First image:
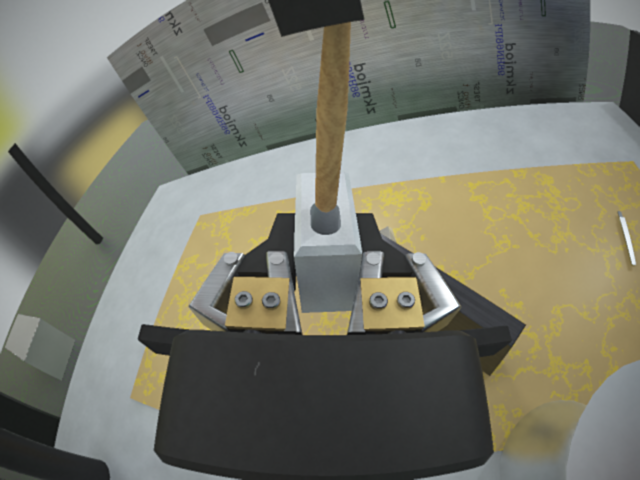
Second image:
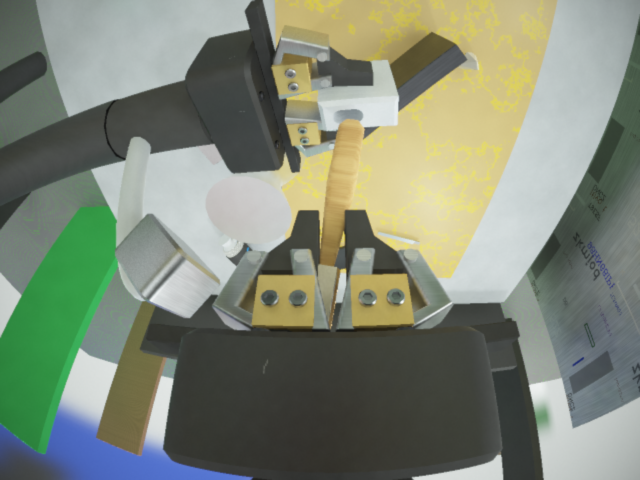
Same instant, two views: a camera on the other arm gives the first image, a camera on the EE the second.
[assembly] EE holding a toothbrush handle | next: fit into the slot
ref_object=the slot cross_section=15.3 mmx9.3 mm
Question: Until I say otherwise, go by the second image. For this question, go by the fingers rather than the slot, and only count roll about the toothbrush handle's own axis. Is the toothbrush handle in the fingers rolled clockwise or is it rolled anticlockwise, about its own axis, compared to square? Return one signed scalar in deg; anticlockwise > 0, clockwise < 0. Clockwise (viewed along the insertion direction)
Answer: 0
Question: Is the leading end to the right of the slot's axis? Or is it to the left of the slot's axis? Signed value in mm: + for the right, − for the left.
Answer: 1.8
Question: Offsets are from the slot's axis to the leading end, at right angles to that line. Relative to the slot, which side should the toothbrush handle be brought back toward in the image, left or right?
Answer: Left
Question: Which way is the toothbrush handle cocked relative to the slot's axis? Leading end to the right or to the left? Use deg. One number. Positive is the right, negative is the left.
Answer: 10
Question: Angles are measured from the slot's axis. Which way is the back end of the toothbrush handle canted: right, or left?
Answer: It's canted left.
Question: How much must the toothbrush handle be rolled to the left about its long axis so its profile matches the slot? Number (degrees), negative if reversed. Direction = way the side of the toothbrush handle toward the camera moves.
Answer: 6
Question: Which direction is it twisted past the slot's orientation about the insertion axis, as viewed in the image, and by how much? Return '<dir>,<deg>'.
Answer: clockwise,6
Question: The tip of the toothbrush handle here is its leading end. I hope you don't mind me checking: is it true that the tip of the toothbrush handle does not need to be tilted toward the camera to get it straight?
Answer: Yes
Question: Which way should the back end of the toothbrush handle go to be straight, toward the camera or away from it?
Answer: Toward the camera, by 2°.
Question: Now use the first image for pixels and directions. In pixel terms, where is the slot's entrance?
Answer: [325, 216]
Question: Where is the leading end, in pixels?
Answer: [325, 202]
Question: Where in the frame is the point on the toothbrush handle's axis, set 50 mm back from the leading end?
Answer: [336, 41]
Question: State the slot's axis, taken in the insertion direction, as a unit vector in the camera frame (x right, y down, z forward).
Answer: [0.01, 0.66, 0.75]
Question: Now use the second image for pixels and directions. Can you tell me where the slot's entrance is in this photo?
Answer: [348, 116]
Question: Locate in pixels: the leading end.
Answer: [352, 122]
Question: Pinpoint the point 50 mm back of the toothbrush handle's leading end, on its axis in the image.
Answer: [336, 211]
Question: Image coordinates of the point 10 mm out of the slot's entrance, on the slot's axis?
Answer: [349, 130]
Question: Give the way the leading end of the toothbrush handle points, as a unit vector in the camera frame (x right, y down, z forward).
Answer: [0.18, -0.91, 0.38]
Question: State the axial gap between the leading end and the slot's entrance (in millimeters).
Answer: 4.2 mm
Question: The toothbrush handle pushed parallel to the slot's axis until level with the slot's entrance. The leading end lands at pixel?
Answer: [351, 116]
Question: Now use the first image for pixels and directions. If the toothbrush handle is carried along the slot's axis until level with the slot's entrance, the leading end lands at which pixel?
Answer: [325, 212]
